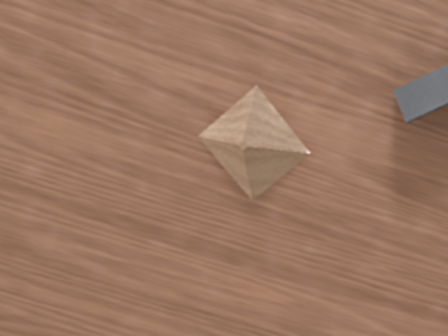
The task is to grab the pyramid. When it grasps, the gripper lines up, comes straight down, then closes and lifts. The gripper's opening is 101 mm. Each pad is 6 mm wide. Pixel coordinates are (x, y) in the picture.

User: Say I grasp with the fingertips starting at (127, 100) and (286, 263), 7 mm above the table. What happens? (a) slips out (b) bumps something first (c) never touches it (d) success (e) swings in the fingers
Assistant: c
